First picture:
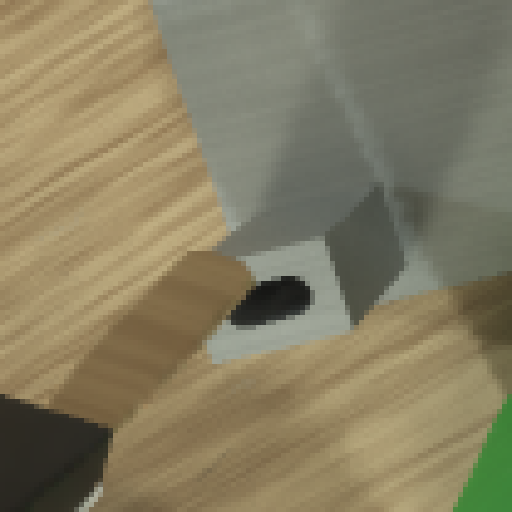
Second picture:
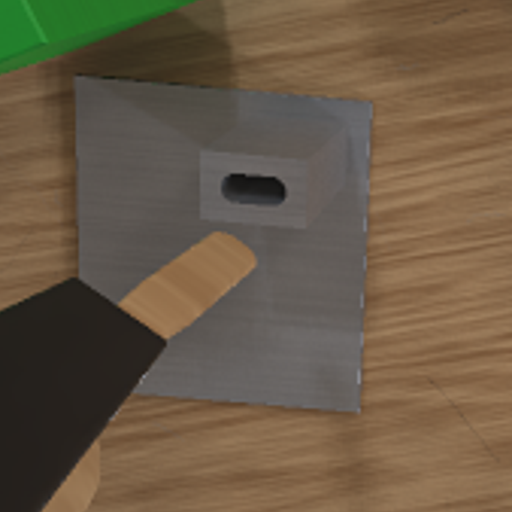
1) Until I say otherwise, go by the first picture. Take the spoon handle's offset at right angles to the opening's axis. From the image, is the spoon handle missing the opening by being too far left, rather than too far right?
Yes

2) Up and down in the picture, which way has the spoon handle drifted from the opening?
Up

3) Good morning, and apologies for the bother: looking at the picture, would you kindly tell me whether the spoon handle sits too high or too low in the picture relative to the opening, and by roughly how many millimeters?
Too high, by 8.5 mm

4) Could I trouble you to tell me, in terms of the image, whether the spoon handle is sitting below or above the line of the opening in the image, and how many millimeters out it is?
Above, 8.5 mm

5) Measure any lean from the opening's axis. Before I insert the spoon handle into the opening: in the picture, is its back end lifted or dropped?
Dropped

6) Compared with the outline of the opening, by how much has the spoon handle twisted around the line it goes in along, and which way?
Clockwise, 33°.
